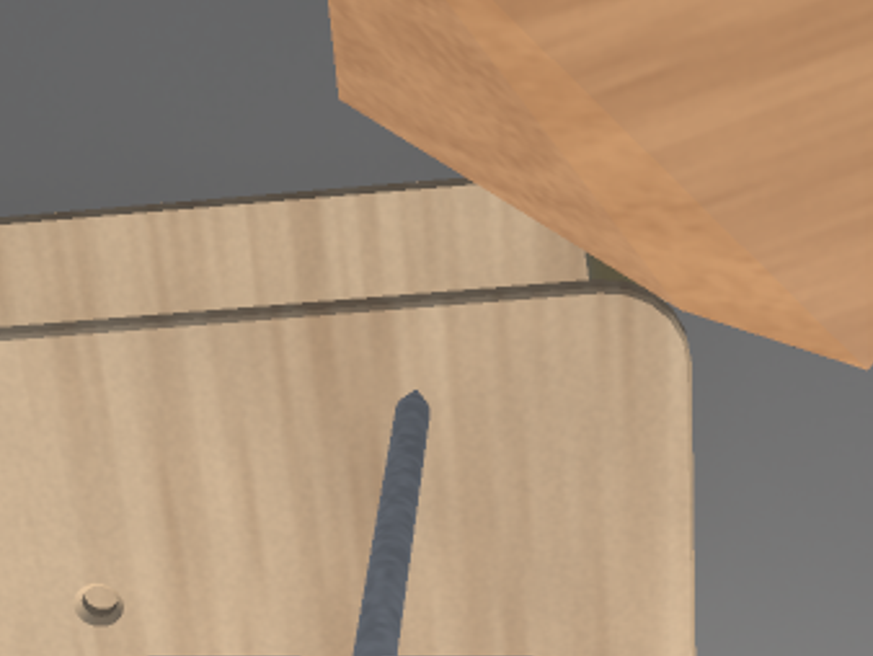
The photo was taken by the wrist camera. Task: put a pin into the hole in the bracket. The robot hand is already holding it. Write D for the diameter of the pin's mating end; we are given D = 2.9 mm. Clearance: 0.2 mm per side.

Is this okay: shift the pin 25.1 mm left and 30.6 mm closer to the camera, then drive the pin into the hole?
Not yet. That move goes the wrong way. Tilt the pin's back end 3.4 degrees right and 3.5 degrees farther from the camera, pivoting on its tip. Shift the pin 25.1 mm left and 30.6 mm farther from the camera. Then slide it straight in.
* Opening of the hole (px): (98, 605)
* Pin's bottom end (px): (415, 391)
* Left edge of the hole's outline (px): (81, 602)
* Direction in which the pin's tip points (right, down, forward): [0.10, -0.49, 0.87]
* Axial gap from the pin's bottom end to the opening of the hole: 7.6 mm
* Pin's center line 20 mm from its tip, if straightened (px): (413, 505)
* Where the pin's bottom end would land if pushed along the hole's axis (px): (416, 354)
